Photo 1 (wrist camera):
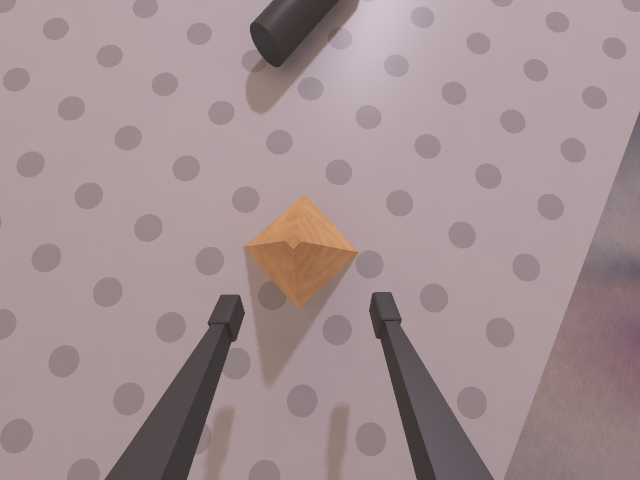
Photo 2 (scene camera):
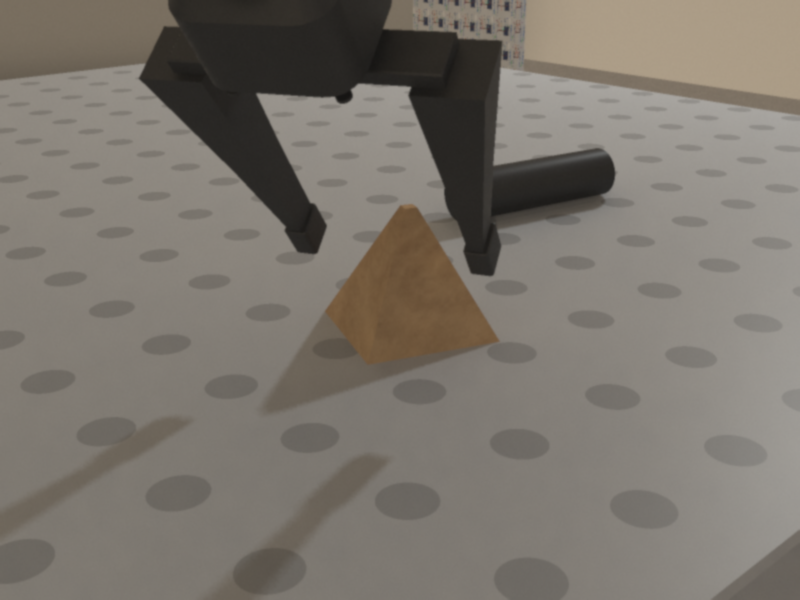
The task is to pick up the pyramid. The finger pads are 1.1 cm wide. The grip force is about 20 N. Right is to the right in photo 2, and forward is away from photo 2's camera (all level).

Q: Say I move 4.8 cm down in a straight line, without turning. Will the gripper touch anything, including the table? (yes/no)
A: yes
